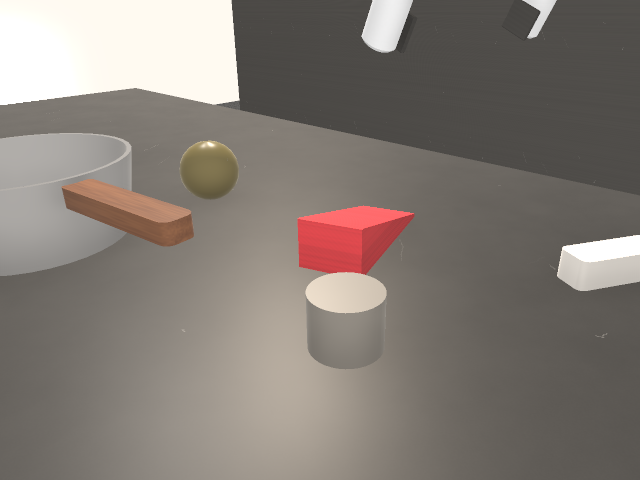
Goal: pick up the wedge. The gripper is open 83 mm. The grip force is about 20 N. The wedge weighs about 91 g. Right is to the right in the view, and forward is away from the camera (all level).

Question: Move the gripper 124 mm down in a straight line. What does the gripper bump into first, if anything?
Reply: The cylinder
